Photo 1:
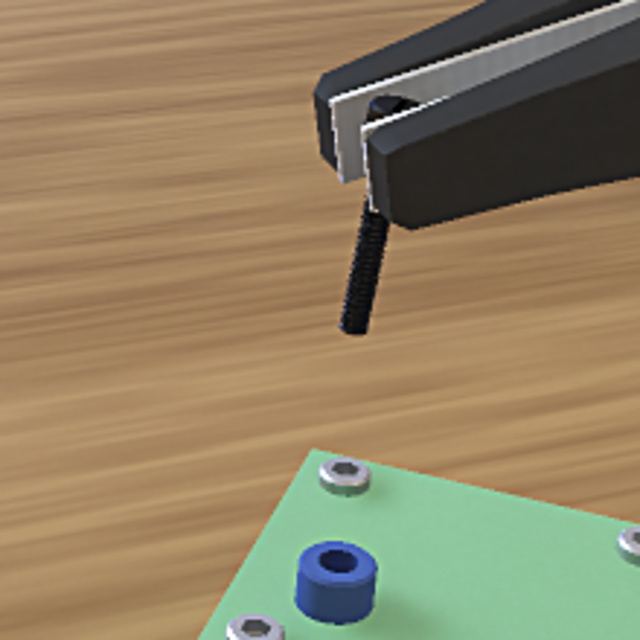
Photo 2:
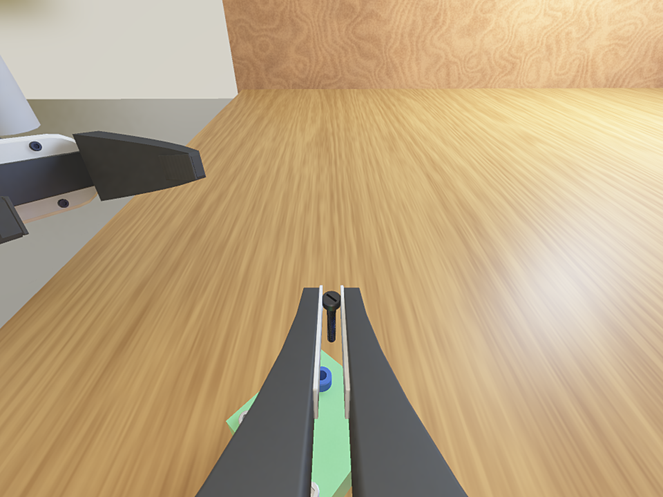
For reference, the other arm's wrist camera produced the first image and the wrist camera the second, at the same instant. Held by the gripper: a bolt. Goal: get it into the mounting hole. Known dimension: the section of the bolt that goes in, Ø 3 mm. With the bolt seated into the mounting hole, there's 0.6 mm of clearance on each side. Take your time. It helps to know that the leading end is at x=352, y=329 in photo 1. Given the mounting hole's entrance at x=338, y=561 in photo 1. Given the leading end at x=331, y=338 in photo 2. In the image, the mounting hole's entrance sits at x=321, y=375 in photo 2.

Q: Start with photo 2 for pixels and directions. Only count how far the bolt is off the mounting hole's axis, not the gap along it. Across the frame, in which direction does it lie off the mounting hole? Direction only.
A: right
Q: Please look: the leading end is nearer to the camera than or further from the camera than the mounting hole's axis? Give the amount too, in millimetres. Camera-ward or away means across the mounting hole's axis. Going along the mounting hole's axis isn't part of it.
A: Nearer, 1.1 mm
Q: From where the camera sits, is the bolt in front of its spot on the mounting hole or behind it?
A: in front
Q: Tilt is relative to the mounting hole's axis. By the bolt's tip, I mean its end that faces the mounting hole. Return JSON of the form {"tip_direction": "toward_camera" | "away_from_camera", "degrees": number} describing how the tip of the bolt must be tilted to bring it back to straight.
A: {"tip_direction": "toward_camera", "degrees": 6}
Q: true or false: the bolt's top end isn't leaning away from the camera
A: true
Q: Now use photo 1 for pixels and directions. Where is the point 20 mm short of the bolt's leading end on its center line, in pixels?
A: x=393, y=138
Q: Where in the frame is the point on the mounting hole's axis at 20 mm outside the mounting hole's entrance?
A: x=356, y=394
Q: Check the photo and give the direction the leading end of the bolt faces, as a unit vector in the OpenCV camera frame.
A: [-0.18, 0.82, 0.54]
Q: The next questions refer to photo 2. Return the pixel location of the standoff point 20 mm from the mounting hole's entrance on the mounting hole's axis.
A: x=320, y=344
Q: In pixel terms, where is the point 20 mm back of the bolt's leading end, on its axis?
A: x=331, y=304
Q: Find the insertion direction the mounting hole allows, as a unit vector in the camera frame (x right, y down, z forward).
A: [0.00, 0.79, 0.61]
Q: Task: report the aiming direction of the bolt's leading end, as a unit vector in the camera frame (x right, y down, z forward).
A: [0.00, 0.72, 0.69]
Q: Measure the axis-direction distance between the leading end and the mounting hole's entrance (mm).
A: 24.9 mm
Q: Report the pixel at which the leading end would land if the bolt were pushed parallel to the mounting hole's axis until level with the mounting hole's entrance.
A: x=331, y=377
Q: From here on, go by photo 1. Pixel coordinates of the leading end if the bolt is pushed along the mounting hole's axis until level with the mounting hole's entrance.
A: x=330, y=538
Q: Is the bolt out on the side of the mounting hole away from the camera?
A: Yes
